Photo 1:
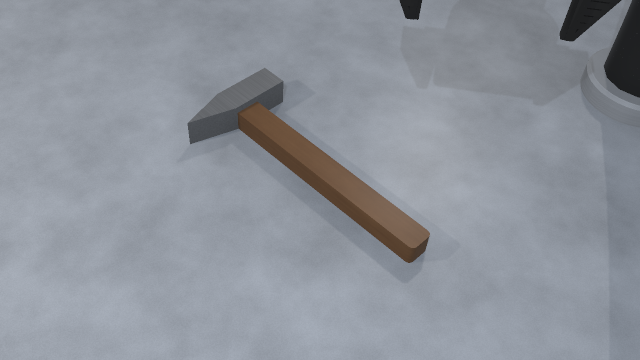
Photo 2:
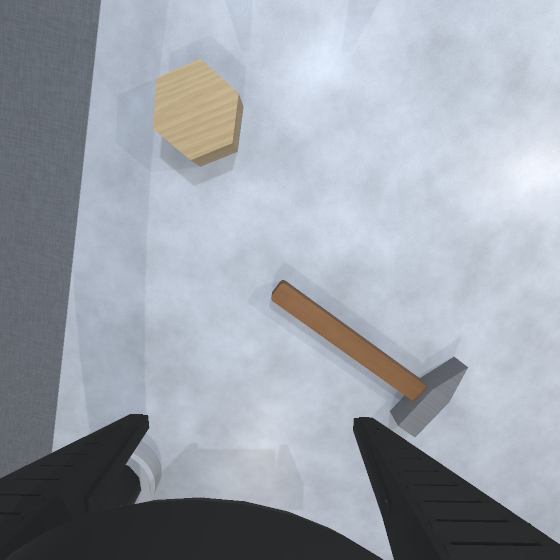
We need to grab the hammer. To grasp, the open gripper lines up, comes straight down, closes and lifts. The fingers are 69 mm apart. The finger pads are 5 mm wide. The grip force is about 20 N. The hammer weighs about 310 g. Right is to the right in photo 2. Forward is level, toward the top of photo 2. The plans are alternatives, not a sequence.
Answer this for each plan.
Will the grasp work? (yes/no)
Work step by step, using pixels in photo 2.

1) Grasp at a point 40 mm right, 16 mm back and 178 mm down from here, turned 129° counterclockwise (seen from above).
Open fingertips: [290, 282] and [334, 336]
Their height above the table: 9 mm
Way in: a finger hits the hammer at [334, 340].
Answer: no

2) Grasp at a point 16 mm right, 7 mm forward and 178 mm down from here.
Open fingertips: [251, 286] and [323, 286]
Their height above the table: 10 mm
Way in: clear.
The fingers overlap it by 7 mm from their tips.
They meet a corner or a slope.
That's too steep for friction to hold.
Answer: no

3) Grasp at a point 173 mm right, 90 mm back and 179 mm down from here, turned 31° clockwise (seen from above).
Open fingertips: [414, 362] and [468, 395]
Their height above the table: 8 mm
Way in: clear.
The fingers overlap it by 15 mm from their tips.
Width at the pads: 16 mm
Once gripped, the pads press on it about 15° from head-on.
Weight: about 310 g
Center of mass: [416, 392], 29 mm horizontally from the middle of where it's gripped
The pads can hold that.
Answer: yes
